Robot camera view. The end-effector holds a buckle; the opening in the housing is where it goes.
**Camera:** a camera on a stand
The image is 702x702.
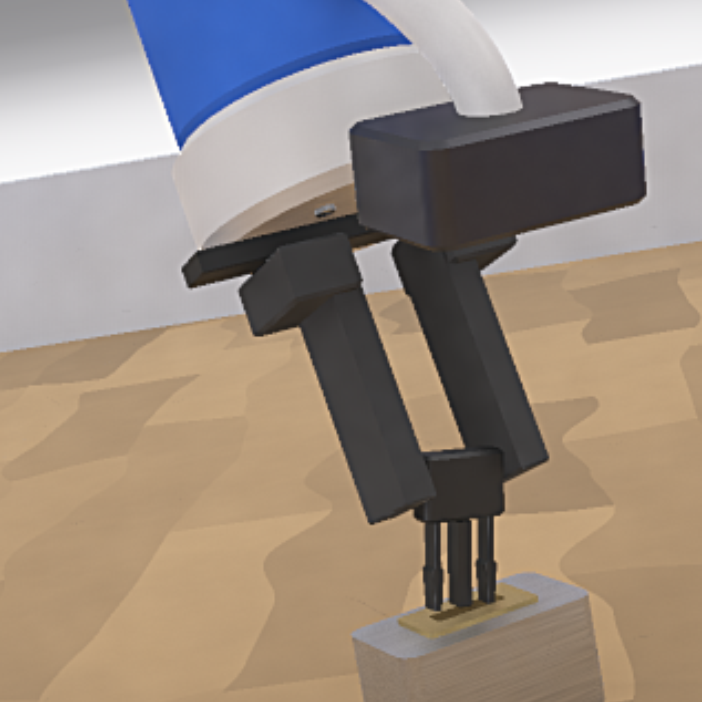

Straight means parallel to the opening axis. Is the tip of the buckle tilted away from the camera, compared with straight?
No

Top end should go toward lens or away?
toward

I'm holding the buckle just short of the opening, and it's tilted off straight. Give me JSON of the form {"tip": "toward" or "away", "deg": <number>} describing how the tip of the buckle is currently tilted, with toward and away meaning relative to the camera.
{"tip": "toward", "deg": 4.7}

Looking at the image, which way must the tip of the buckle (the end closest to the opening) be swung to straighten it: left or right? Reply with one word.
right

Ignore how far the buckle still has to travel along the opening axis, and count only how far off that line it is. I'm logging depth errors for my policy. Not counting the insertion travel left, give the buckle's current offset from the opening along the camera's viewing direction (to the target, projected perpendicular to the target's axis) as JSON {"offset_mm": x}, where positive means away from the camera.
{"offset_mm": -2.6}

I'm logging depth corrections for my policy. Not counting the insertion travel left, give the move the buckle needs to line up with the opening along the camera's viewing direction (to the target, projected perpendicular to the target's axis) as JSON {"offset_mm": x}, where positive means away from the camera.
{"offset_mm": 2.6}

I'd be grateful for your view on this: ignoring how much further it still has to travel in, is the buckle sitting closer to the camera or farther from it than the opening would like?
closer

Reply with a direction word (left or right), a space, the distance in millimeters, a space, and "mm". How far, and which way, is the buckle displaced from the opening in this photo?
left 1.6 mm

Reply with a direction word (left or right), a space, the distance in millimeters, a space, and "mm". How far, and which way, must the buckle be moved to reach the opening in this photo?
right 1.6 mm
